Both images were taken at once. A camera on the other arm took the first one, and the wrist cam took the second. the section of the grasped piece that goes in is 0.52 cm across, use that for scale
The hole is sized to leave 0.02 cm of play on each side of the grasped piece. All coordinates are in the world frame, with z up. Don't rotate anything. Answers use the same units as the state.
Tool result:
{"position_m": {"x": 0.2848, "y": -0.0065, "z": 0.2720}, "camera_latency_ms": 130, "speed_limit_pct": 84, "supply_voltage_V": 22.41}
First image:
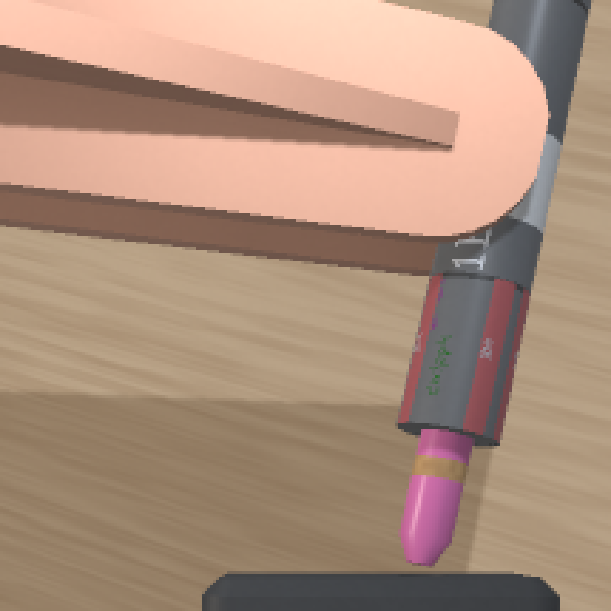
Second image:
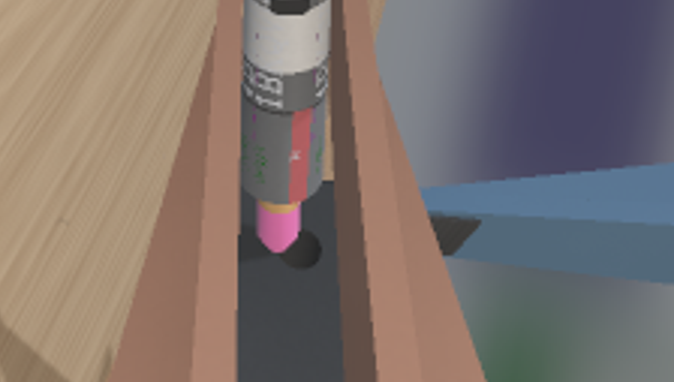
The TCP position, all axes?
{"x": 0.2848, "y": -0.0065, "z": 0.2720}
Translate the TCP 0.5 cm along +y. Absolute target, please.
{"x": 0.2848, "y": -0.0015, "z": 0.2720}
